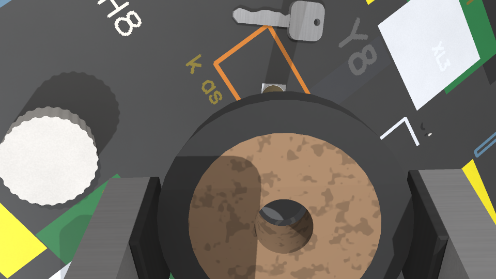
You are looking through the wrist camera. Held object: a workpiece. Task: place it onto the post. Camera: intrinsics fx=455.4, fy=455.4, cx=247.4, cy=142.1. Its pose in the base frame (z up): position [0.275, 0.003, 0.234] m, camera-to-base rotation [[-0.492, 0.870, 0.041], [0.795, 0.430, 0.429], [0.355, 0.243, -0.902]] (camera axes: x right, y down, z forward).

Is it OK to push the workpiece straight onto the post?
Yes. It's lined up and straight, so guide it straight on.
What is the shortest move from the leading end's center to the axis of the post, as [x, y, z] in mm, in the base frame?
[0.1, -0.1, -0.1]
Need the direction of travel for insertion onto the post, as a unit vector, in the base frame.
[-0.19, 0.35, -0.92]
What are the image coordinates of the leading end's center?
[282, 202]
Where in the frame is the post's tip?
[281, 199]
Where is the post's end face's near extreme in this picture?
[279, 179]
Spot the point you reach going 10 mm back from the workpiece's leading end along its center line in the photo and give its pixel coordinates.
[283, 221]
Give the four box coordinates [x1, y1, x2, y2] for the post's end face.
[259, 179, 302, 220]
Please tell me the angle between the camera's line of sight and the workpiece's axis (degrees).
21.1
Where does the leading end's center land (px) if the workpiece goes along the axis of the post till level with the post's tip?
[281, 199]
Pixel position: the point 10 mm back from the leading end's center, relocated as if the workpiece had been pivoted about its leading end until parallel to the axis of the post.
[283, 221]
